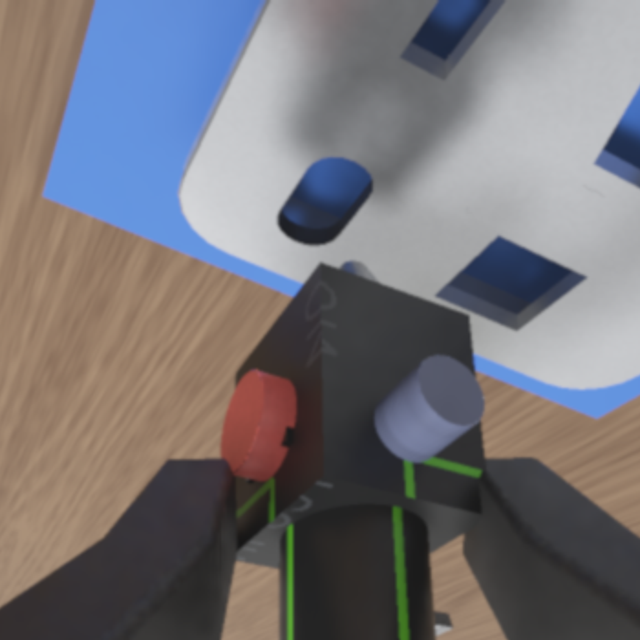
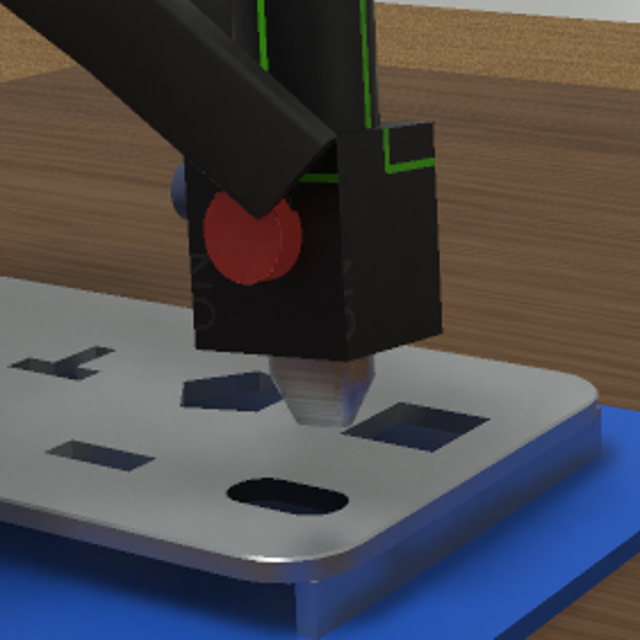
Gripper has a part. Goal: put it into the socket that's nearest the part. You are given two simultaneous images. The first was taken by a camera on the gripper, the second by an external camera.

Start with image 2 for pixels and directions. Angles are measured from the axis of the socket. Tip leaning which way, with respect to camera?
Toward the camera.
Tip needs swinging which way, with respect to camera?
Away from the camera.
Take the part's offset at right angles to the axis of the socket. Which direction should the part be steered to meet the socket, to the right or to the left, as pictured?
It should be steered to the left.
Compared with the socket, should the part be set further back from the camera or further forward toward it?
Further forward
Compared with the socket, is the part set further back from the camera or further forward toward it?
Further back
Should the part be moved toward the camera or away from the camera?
toward the camera
